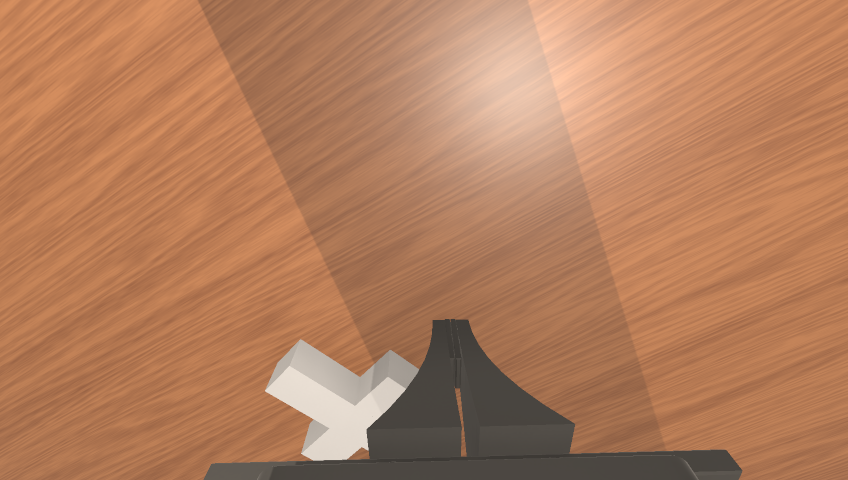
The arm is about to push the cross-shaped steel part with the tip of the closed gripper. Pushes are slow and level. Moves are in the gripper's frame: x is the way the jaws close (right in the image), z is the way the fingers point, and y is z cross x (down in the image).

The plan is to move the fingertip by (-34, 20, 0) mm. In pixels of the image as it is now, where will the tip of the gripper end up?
(362, 375)

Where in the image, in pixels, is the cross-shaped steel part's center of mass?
(360, 411)

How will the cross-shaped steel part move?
It slides, and turns counterclockwise by about 25° (seen from above).

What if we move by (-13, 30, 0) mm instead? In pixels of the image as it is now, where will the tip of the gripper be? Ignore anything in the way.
(417, 393)

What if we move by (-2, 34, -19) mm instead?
(446, 439)

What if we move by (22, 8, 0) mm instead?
(508, 348)

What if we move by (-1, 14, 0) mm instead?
(447, 361)
